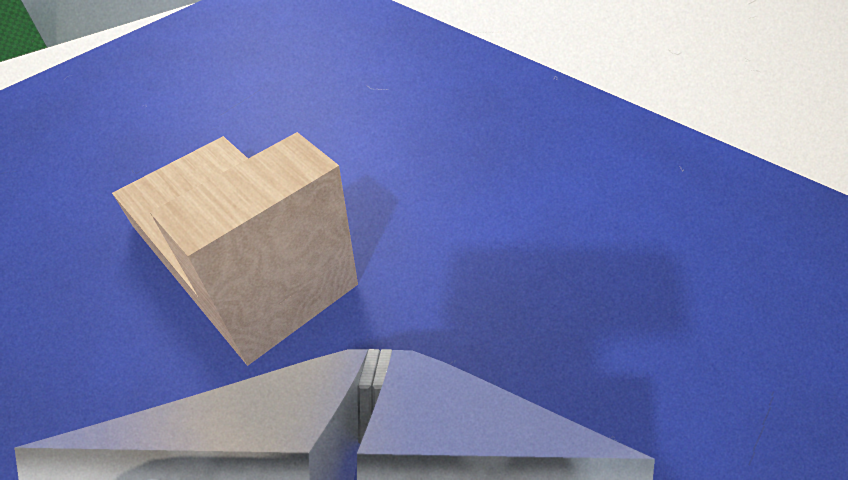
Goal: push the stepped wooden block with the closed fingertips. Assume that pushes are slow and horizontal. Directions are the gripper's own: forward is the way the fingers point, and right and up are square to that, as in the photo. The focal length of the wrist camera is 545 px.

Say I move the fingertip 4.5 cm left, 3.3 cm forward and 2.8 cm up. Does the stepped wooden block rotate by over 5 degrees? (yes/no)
yes
